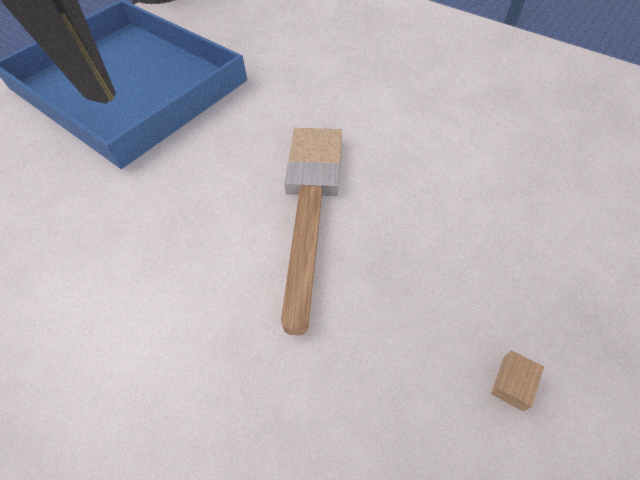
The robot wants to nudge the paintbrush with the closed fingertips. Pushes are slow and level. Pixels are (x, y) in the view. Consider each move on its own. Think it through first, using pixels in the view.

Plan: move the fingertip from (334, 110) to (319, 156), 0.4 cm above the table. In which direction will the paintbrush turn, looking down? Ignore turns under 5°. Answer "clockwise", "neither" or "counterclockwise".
Center of mass: (310, 196)
Looking along the push, its line passes 0.4 cm right of the center of mass.
That leaves almost no lever to turn it.
Answer: neither

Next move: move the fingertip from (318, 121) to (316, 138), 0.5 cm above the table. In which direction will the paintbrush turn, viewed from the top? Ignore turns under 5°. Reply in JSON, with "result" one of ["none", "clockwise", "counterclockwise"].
Center of mass: (310, 196)
Looking along the push, its line passes 0.2 cm right of the center of mass.
That leaves almost no lever to turn it.
Answer: {"result": "none"}

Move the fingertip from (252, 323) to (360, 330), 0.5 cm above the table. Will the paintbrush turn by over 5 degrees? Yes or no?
Center of mass: (310, 196)
Looking along the push, its line passes 11.4 cm right of the center of mass.
Pushing on the right turns it counterclockwise.
Answer: Yes

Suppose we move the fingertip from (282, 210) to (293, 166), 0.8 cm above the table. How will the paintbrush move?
Center of mass: (310, 196)
Looking along the push, its line passes 2.0 cm left of the center of mass.
Pushing on the left turns it clockwise.
Answer: It slides, and turns clockwise by about 10° (seen from above).

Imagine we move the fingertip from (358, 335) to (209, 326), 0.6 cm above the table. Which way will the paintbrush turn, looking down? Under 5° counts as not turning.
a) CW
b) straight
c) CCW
Center of mass: (310, 196)
Looking along the push, its line passes 11.8 cm left of the center of mass.
Pushing on the left turns it clockwise.
Answer: a

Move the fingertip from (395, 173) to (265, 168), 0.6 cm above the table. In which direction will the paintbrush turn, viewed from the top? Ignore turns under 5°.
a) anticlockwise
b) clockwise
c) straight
Center of mass: (310, 196)
Looking along the push, its line passes 3.1 cm right of the center of mass.
Pushing on the right turns it counterclockwise.
Answer: a

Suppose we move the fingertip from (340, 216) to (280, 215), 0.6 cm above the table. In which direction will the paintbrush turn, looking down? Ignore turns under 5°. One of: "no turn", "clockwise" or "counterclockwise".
Center of mass: (310, 196)
Looking along the push, its line passes 2.0 cm left of the center of mass.
Pushing on the left turns it clockwise.
Answer: clockwise

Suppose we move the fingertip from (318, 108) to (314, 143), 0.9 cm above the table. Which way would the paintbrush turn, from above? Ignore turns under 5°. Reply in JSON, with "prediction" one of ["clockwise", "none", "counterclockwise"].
Center of mass: (310, 196)
Looking along the push, its line passes 0.2 cm right of the center of mass.
That leaves almost no lever to turn it.
Answer: {"prediction": "none"}
